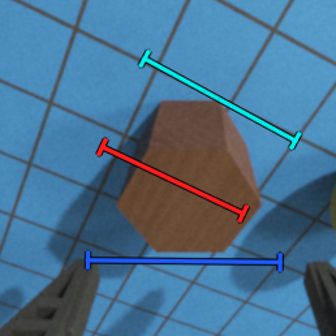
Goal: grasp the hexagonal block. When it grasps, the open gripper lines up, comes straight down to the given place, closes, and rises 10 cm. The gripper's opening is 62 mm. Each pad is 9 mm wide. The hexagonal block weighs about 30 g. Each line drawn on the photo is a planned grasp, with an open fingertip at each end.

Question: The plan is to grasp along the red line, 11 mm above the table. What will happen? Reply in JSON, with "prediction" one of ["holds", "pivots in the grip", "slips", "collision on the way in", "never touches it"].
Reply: {"prediction": "holds"}
